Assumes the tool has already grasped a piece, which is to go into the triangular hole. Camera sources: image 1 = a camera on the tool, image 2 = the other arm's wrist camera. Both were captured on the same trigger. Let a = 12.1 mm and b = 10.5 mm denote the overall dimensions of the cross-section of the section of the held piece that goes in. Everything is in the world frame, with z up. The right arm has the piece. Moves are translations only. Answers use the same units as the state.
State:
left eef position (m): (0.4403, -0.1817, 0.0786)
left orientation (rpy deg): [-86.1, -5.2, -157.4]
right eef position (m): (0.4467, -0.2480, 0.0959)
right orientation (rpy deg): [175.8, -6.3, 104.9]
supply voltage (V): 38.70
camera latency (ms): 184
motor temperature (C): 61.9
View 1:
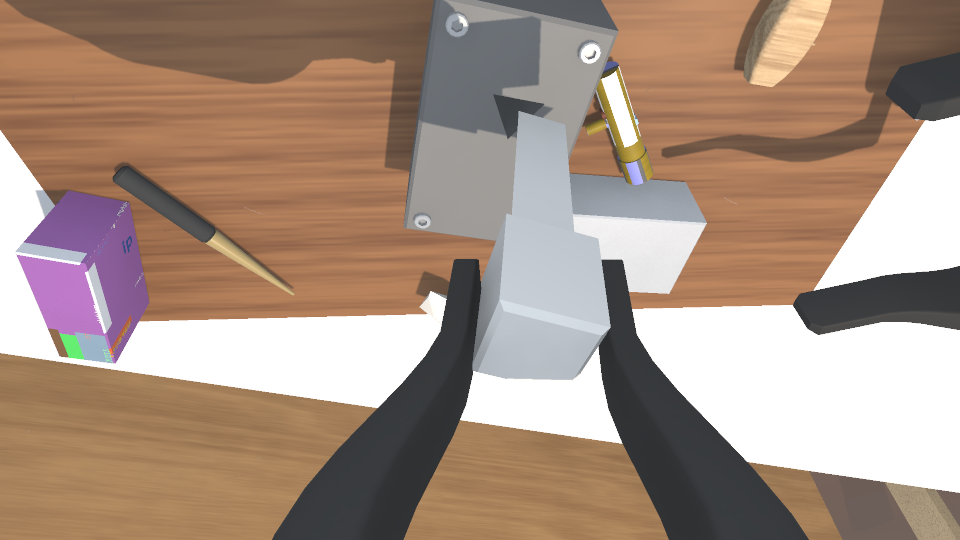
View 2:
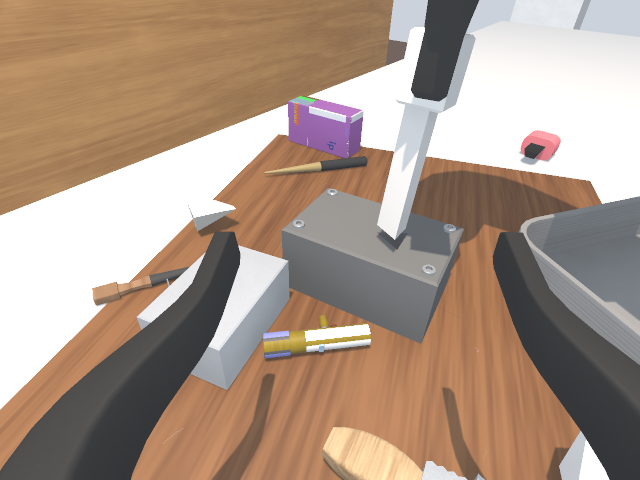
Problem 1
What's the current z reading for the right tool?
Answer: 0.0959 m

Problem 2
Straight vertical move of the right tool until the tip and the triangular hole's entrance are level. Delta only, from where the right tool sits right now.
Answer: (0.0000, 0.0000, -0.0072)
